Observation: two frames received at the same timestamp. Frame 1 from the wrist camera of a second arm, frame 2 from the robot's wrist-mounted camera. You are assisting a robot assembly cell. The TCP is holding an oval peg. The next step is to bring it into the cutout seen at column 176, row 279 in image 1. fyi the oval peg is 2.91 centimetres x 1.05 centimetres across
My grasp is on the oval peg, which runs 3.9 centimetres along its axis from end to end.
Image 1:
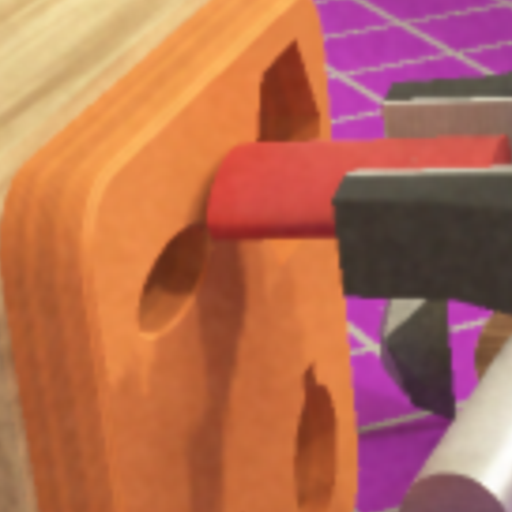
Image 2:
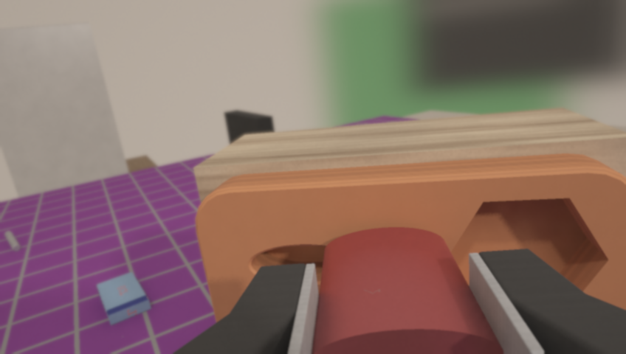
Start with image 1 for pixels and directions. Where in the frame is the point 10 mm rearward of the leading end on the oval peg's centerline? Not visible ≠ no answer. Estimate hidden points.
[298, 189]
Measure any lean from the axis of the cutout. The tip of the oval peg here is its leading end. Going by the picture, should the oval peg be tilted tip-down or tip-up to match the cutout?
tip-up
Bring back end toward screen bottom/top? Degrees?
Toward screen bottom, 4°
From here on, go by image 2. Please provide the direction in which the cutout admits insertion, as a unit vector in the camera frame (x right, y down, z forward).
[0.17, -0.31, 0.93]
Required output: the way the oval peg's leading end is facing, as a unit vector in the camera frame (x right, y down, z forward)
[0.08, -0.28, 0.96]
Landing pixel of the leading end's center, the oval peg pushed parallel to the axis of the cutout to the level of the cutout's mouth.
[384, 244]
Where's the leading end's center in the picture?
[383, 247]
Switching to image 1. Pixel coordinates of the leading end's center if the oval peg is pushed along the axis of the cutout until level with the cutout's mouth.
[219, 190]
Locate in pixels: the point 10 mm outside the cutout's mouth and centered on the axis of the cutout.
[244, 283]
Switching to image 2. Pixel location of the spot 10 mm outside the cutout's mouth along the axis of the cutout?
[295, 286]
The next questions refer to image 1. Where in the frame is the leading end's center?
[230, 191]
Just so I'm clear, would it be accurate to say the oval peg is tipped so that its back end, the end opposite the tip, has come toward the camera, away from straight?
No
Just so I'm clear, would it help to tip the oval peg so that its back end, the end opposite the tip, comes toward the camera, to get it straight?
Yes
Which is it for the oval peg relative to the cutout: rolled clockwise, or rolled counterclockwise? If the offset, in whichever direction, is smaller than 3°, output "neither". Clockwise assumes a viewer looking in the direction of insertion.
neither
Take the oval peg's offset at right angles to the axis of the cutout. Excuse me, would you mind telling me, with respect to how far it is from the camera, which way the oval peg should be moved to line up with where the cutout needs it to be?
Nearer the camera
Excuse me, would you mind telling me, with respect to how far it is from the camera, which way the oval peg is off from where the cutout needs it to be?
Too far from the camera
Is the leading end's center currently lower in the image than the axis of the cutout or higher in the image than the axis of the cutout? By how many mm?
Higher, 12.7 mm
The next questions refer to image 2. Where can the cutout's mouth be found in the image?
[304, 265]
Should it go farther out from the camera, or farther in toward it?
Farther out from the camera, 11.2 mm.
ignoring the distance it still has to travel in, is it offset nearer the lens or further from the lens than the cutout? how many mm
nearer the lens, 11.2 mm
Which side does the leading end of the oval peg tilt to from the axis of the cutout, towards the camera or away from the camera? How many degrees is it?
Away, 3°
